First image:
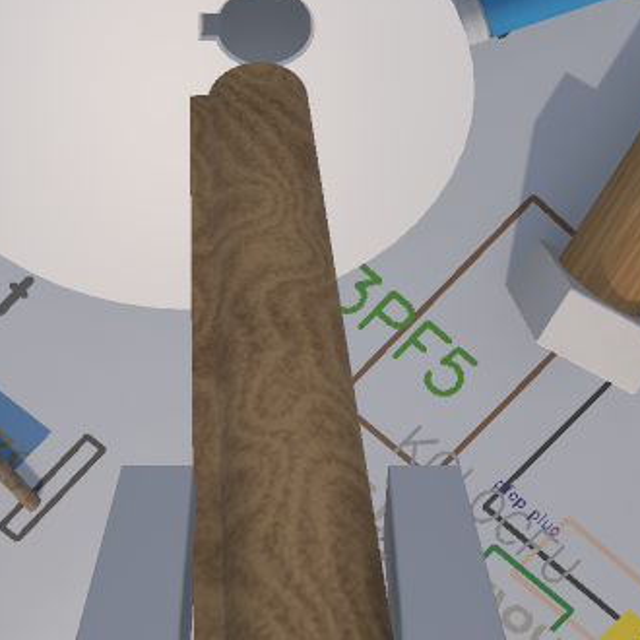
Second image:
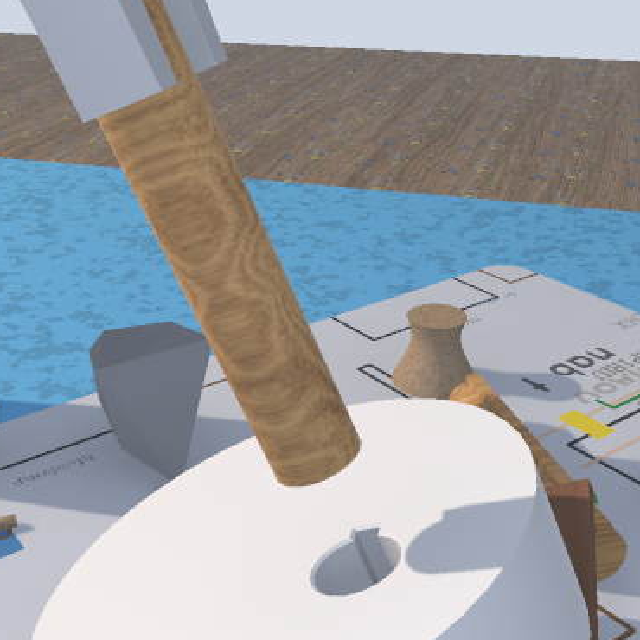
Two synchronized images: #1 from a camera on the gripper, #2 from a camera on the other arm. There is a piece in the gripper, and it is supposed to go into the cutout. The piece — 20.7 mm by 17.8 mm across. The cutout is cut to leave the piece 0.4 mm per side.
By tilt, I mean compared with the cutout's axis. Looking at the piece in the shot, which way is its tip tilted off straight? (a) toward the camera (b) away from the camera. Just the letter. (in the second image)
b

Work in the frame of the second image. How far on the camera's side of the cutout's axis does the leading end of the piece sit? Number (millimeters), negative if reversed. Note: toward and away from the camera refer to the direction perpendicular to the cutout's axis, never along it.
-1

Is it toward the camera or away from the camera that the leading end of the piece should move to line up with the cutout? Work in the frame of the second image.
Toward

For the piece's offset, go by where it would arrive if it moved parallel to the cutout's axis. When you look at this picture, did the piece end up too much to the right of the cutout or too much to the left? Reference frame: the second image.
right

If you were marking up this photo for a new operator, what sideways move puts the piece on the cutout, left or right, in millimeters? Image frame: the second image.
Left, 2 mm

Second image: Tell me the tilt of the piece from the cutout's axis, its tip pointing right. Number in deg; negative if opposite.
1

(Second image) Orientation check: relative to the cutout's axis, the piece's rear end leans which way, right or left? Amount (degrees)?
Left, 1 degree
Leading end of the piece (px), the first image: (257, 102)
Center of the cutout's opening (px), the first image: (264, 28)
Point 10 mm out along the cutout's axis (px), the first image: (265, 59)
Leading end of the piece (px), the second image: (317, 458)
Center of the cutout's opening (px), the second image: (356, 562)
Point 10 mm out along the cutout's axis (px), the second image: (337, 522)
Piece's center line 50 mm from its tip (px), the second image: (208, 227)
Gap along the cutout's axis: 24 mm
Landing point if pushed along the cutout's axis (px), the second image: (362, 556)
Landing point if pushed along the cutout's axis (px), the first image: (256, 24)
